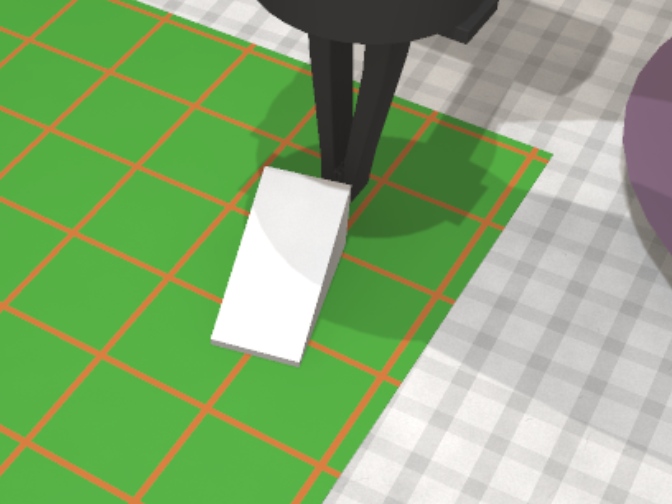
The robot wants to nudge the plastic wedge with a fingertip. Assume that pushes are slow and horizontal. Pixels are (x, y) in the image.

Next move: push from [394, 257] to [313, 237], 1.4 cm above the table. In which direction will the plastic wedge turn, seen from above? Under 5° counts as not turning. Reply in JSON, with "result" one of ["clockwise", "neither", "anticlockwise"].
{"result": "anticlockwise"}
